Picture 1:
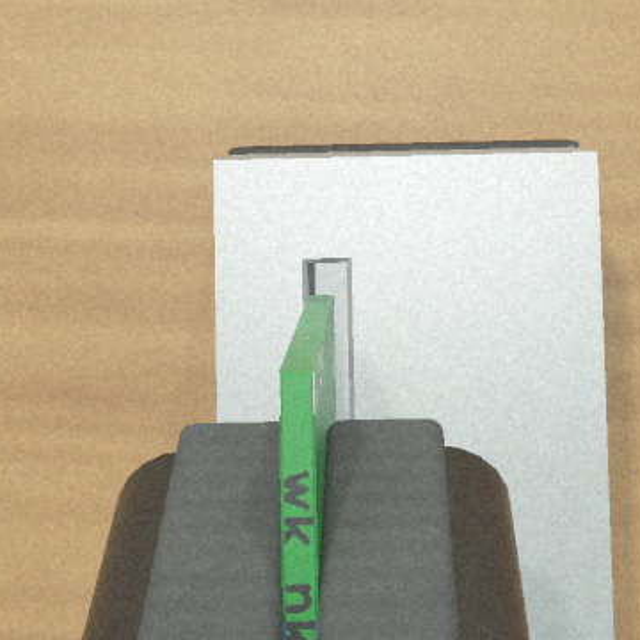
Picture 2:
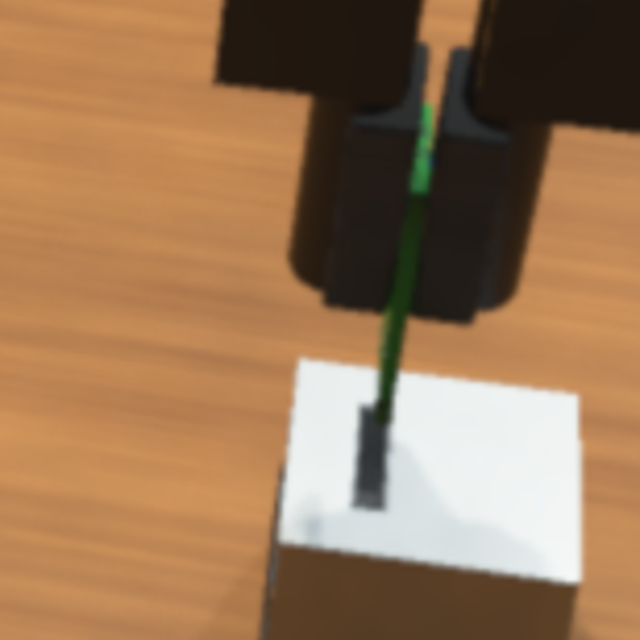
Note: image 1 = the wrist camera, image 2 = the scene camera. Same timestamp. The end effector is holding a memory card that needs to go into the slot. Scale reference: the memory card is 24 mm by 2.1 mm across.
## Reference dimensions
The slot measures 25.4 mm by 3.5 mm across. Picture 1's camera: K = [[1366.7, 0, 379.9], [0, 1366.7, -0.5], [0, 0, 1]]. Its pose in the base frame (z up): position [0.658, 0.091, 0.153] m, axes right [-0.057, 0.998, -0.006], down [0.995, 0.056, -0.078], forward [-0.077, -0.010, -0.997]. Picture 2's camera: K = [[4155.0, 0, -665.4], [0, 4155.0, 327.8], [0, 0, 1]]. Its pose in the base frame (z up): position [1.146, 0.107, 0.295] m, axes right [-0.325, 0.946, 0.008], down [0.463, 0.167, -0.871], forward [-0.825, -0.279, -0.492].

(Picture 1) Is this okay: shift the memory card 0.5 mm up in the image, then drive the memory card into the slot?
Yes. It's already straight, so go ahead.
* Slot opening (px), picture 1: [329, 406]
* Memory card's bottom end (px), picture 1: [324, 444]
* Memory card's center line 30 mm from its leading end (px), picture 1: [301, 570]
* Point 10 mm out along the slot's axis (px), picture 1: [324, 433]
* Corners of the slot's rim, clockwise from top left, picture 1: [307, 263], [346, 263], [352, 551], [312, 552]
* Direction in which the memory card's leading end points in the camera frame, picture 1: [0.00, 0.07, 1.00]
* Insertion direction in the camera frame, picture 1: [0.01, 0.08, 1.00]
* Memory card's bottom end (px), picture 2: [385, 378]
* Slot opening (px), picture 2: [372, 456]
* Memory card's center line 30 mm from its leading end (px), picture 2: [419, 161]
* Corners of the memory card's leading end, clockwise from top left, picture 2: [380, 330], [397, 332], [390, 427], [372, 425]
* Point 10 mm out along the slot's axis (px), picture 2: [383, 386]
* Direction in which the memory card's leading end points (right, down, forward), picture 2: [-0.01, 0.87, 0.50]
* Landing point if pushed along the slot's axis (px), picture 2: [373, 458]
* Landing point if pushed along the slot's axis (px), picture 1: [330, 412]
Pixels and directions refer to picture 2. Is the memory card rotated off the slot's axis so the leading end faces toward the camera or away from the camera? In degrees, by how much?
0°
